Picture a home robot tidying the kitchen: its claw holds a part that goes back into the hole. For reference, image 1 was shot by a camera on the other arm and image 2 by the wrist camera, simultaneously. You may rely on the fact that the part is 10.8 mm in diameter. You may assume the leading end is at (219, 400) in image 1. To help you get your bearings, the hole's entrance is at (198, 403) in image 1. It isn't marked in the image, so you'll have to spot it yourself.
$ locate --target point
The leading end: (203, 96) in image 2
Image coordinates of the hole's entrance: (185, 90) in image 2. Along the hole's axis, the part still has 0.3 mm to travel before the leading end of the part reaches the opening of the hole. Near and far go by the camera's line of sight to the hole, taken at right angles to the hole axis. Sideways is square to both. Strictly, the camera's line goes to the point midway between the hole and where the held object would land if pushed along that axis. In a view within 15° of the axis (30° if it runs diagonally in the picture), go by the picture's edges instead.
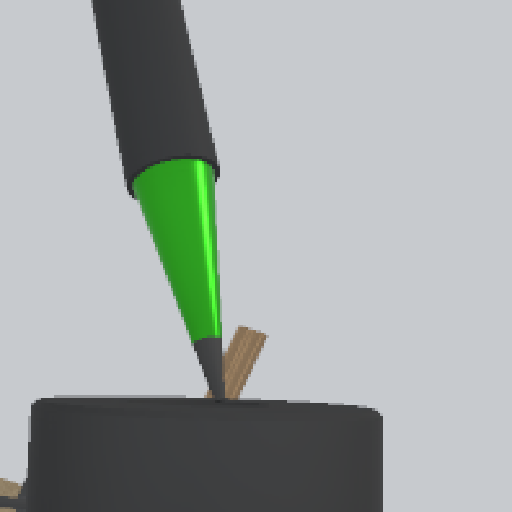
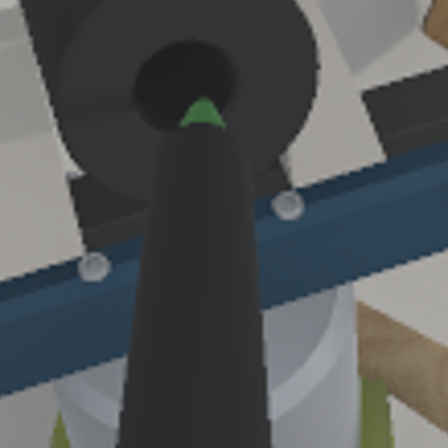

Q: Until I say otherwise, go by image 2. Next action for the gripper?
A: Tilt the part's back end 9.0° to the right and 17.4° further from the camera, pivoting on its leading end. Shift the part 2 mm to the left and 2 mm nearer to the camera. Then guide it straight in.
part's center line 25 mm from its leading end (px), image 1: (174, 185)
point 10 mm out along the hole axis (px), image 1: (201, 306)
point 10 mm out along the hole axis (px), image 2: (205, 130)
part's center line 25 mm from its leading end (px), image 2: (201, 166)
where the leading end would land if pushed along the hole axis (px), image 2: (202, 95)
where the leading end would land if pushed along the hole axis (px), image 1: (219, 404)
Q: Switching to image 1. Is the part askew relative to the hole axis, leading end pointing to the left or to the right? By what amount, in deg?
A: 13.1° right
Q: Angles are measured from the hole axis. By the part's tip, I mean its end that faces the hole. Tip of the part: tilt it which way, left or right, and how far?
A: 13.1° to the left
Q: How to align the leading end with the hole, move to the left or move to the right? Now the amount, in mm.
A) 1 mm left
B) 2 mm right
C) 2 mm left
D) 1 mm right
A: C
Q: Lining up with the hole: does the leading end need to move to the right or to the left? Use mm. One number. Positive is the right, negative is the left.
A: -2
